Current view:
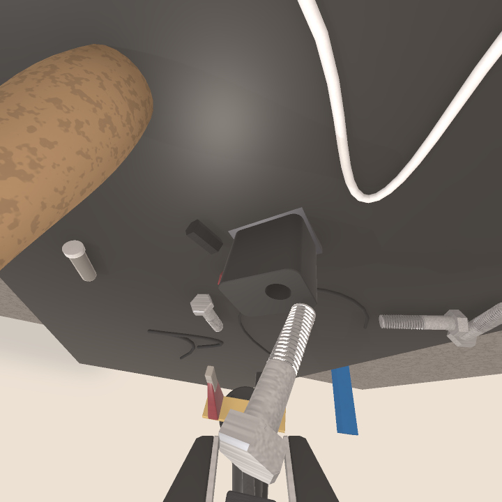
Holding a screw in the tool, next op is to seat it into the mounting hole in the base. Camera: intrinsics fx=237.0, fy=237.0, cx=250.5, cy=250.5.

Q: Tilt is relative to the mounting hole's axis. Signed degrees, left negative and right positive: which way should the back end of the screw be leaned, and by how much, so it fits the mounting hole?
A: +15°

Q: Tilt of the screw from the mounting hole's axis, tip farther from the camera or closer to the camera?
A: farther

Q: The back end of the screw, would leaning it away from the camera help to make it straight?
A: Yes

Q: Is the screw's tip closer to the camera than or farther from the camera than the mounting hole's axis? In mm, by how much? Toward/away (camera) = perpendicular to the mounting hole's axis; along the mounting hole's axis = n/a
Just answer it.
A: farther, 7.2 mm

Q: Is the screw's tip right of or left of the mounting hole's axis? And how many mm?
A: right, 17.1 mm

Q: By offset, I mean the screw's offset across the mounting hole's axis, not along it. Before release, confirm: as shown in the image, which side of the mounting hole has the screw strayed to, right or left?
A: Right
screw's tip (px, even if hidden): [303, 312]
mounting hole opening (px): [278, 292]
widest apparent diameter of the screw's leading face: 24 px
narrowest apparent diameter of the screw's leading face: 16 px
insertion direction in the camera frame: [0.17, -0.70, 0.70]
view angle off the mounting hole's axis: 54°
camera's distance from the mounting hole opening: 15.8 cm
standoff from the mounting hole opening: 8.3 mm
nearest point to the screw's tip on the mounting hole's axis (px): [276, 302]
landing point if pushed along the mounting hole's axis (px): [303, 301]
